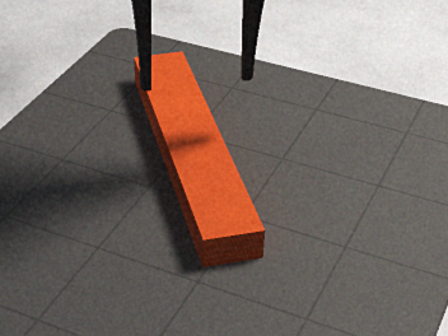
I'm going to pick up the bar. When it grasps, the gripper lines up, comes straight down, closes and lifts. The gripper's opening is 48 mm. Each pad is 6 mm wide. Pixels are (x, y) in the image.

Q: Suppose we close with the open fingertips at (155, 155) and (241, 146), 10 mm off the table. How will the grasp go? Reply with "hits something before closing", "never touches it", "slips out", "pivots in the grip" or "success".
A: success
